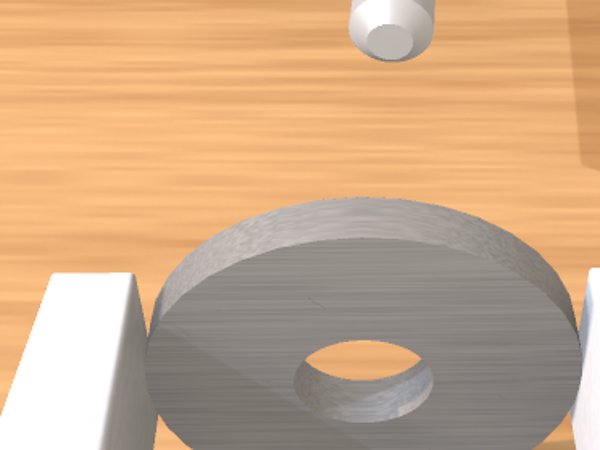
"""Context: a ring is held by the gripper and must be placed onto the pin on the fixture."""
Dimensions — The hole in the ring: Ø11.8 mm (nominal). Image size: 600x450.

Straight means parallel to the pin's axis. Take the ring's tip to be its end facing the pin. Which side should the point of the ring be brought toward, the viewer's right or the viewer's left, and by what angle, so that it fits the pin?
The viewer's right, 5°

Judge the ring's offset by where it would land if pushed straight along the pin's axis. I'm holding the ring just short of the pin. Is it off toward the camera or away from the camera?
It's off away from the camera.
